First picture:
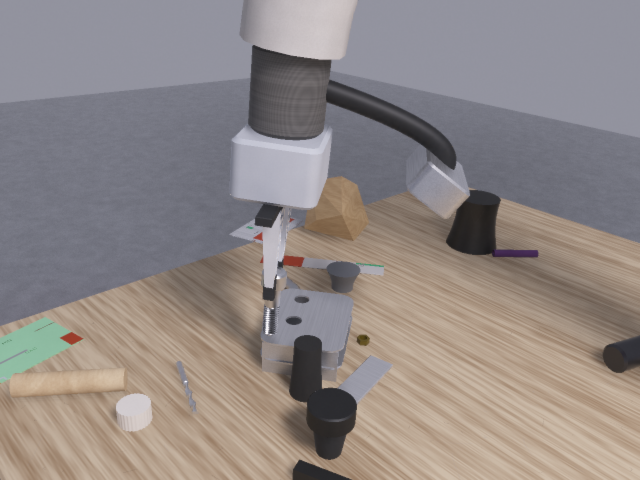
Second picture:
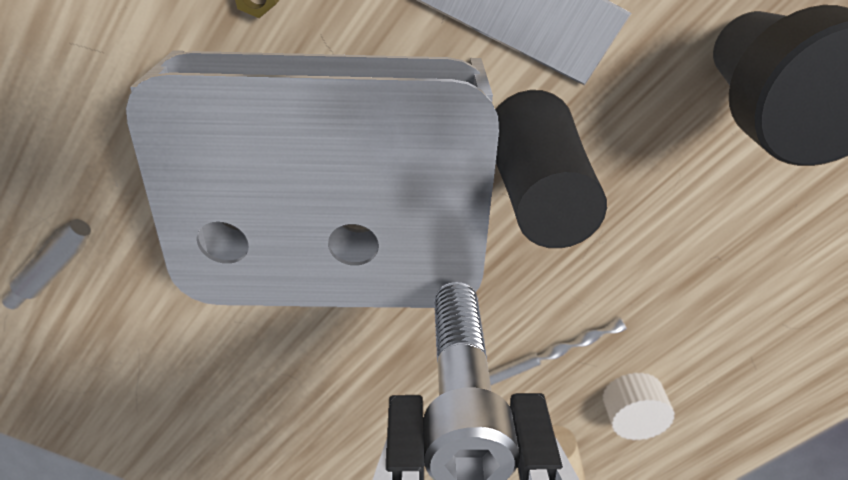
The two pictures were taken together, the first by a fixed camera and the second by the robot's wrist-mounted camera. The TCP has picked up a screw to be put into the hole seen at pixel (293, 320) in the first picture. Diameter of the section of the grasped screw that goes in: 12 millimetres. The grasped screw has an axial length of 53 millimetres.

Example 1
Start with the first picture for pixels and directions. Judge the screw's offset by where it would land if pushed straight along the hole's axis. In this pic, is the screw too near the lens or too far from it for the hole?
Too near

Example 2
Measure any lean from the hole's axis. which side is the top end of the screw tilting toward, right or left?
right

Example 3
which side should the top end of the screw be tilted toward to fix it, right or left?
left

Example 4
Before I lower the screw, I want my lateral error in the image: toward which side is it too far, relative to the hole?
The left.
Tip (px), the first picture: (269, 331)
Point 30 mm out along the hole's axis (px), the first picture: (294, 288)
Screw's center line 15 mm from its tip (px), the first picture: (271, 315)
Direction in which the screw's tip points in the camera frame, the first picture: [-0.11, 0.90, 0.43]
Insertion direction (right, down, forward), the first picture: [-0.05, 0.90, 0.43]
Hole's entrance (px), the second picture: (353, 245)
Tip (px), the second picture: (455, 298)
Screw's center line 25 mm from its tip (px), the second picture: (462, 363)
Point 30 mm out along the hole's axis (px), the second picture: (341, 322)
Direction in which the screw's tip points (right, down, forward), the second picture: [-0.01, -0.51, 0.86]
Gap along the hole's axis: 5.3 mm
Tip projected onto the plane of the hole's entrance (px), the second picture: (454, 286)
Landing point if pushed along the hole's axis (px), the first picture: (269, 337)
